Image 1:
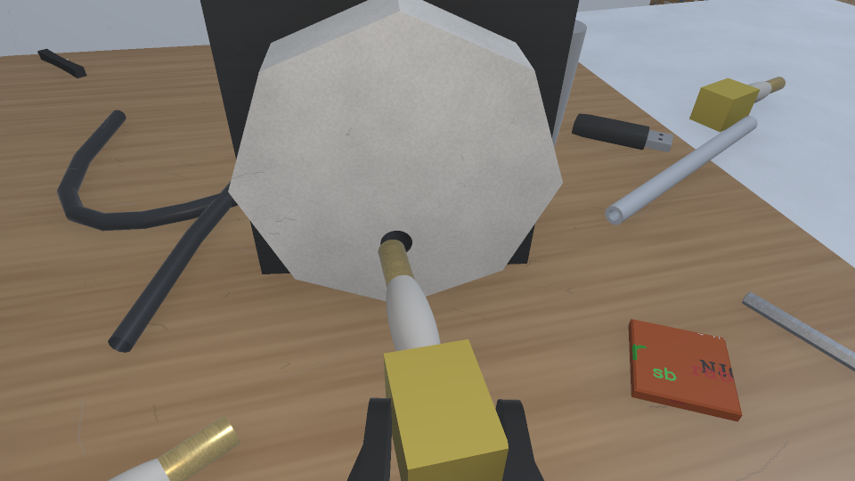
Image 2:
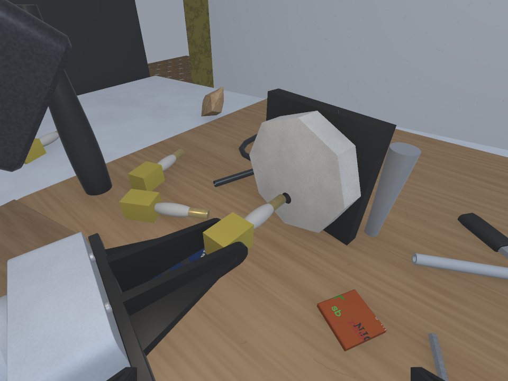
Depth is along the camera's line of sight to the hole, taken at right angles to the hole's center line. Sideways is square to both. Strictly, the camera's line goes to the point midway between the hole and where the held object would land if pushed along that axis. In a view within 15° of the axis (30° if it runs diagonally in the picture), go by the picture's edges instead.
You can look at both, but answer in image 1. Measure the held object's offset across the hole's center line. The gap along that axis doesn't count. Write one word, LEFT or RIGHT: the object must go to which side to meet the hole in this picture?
RIGHT

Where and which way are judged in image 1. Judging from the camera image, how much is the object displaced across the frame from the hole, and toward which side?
2 mm toward the left

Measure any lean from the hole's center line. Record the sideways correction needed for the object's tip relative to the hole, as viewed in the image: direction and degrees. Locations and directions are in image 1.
Right, 8°
